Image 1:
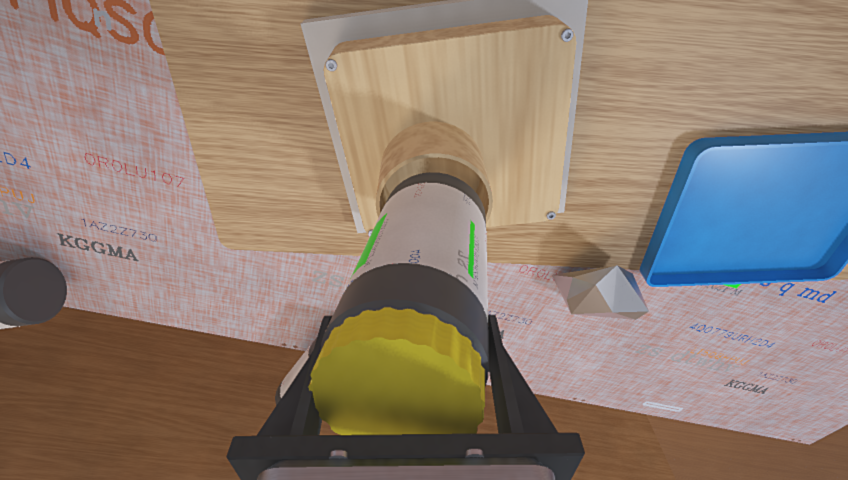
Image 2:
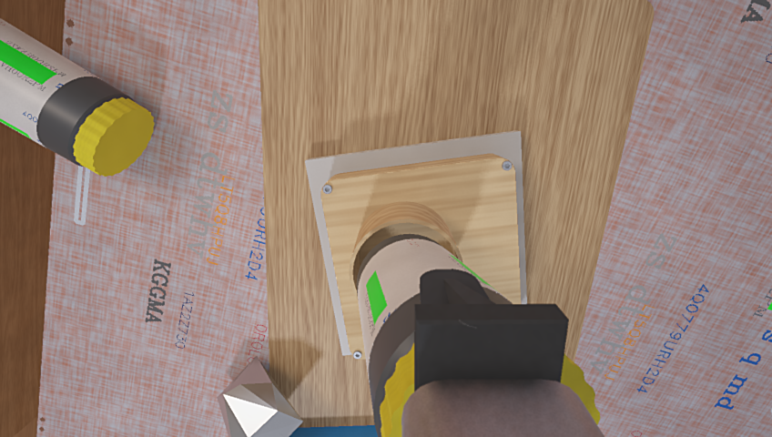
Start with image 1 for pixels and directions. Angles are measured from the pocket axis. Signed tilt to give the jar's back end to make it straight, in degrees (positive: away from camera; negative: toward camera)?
+9°

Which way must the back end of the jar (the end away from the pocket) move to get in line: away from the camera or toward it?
Away from the camera

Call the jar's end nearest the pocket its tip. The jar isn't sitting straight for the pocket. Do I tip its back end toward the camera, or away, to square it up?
Away

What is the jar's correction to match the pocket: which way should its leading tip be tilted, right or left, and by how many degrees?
Left, 7 degrees

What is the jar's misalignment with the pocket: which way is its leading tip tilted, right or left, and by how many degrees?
Right, 7 degrees

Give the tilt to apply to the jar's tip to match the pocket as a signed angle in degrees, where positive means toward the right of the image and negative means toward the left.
-7°
